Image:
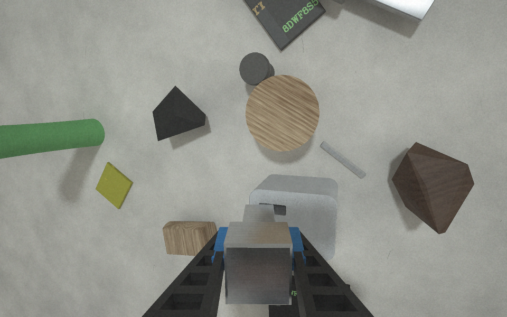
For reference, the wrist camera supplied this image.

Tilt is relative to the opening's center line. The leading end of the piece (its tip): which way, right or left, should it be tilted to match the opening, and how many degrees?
Right, 17°

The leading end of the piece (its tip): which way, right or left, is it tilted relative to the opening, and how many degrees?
Left, 17°

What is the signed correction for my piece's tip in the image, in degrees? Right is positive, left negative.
17°

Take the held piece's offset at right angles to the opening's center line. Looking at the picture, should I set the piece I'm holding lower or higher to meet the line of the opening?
lower

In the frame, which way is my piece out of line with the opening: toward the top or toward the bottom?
top

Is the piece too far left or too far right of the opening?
left
